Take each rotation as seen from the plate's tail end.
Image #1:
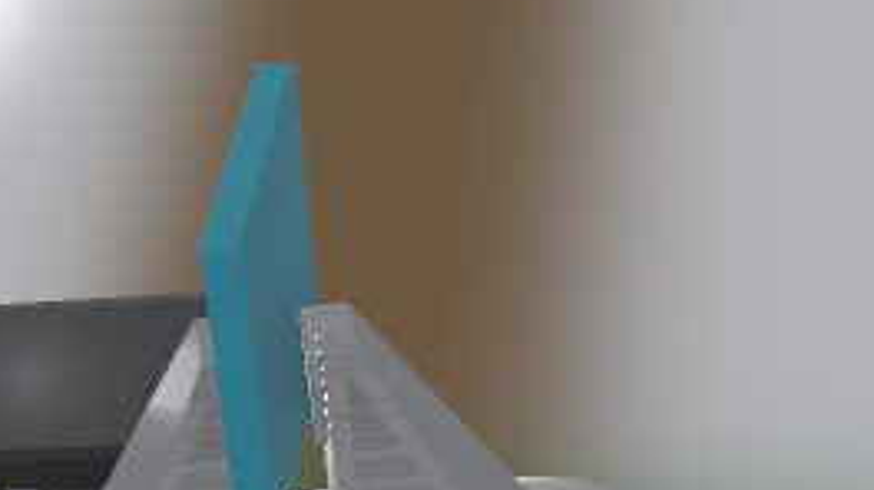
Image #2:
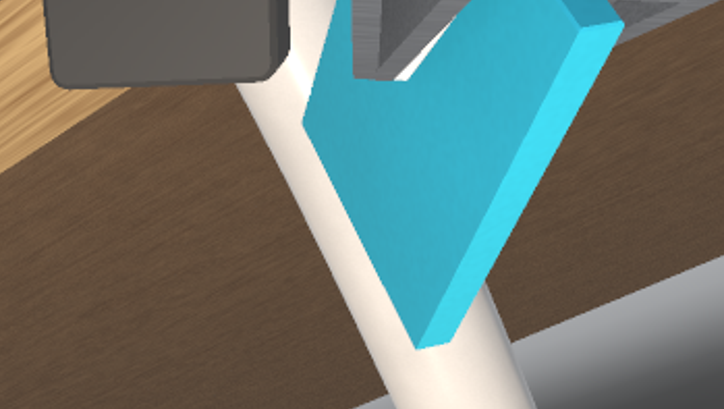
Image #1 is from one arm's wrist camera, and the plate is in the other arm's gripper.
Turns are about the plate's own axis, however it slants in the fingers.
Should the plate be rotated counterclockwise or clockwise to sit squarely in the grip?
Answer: clockwise
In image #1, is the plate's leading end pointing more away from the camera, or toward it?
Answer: toward
